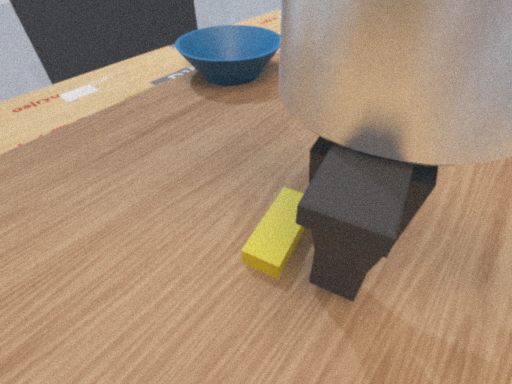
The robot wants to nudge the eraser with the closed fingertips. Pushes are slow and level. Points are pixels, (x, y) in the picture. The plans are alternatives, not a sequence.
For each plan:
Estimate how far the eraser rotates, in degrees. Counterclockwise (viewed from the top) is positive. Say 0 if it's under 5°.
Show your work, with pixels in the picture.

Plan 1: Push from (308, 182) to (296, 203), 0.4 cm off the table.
Center of mass: (281, 228)
The line of the push goes through the center of mass.
That leaves almost no lever to turn it.
Answer: 0

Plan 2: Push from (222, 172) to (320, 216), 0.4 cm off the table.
Center of mass: (281, 228)
Looking along the push, its line passes 2.1 cm left of the center of mass.
Pushing on the left turns it clockwise.
Answer: -58

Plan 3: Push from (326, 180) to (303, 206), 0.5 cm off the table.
Center of mass: (281, 228)
Looking along the push, its line passes 0.1 cm left of the center of mass.
That leaves almost no lever to turn it.
Answer: 0

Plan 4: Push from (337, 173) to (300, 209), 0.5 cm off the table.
Center of mass: (281, 228)
The line of the push goes through the center of mass.
That leaves almost no lever to turn it.
Answer: 0

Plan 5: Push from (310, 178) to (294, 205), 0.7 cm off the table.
Center of mass: (281, 228)
The line of the push goes through the center of mass.
That leaves almost no lever to turn it.
Answer: 0

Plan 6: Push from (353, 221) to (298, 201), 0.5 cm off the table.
Center of mass: (281, 228)
Looking along the push, its line passes 2.4 cm right of the center of mass.
Pushing on the right turns it counterclockwise.
Answer: 33

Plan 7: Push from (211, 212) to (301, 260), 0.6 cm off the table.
Center of mass: (281, 228)
Looking along the push, its line passes 1.2 cm right of the center of mass.
Pushing on the right turns it counterclockwise.
Answer: 60

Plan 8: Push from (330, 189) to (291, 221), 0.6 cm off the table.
Center of mass: (281, 228)
The line of the push goes through the center of mass.
That leaves almost no lever to turn it.
Answer: 0
